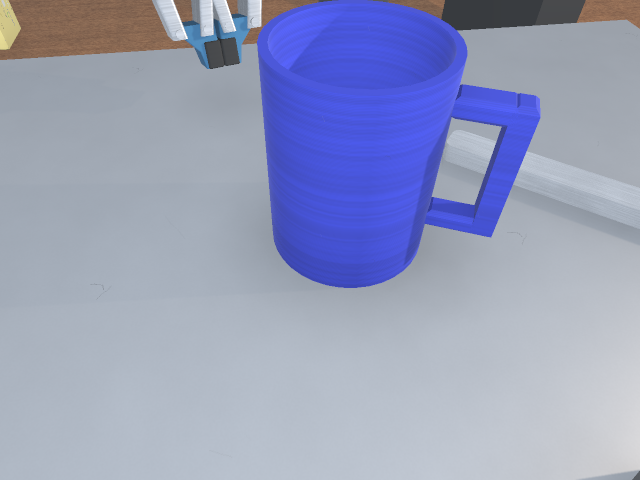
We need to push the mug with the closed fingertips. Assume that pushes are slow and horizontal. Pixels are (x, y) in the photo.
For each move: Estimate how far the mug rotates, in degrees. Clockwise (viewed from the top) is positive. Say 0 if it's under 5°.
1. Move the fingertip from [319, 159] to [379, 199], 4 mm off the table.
19
